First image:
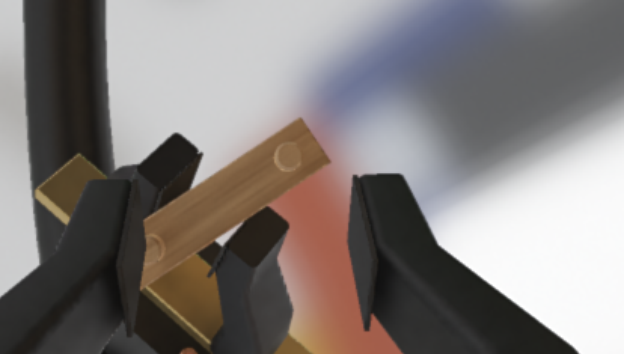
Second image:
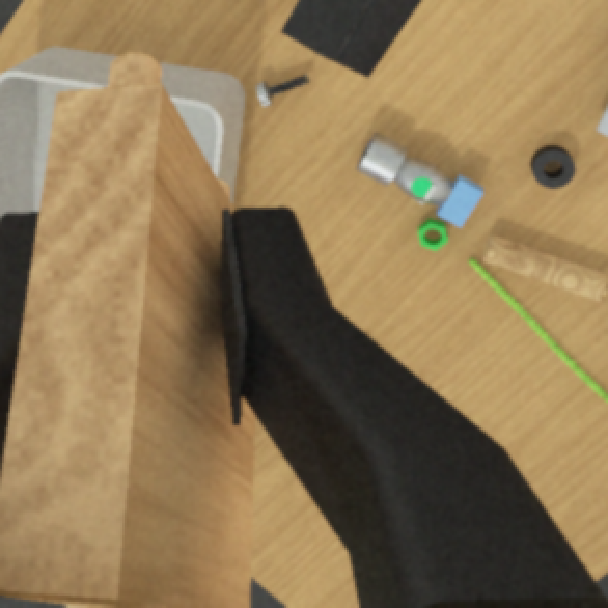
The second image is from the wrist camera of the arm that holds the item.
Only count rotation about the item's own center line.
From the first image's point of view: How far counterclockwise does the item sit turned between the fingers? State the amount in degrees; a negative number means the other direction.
-17.3

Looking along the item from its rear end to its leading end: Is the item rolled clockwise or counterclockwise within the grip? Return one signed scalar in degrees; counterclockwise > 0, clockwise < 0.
17.3

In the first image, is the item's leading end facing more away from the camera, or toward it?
toward

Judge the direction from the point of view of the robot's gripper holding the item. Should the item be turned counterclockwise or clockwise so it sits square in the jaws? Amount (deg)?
clockwise, 17.3°

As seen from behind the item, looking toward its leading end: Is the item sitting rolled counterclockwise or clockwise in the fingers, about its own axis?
counterclockwise
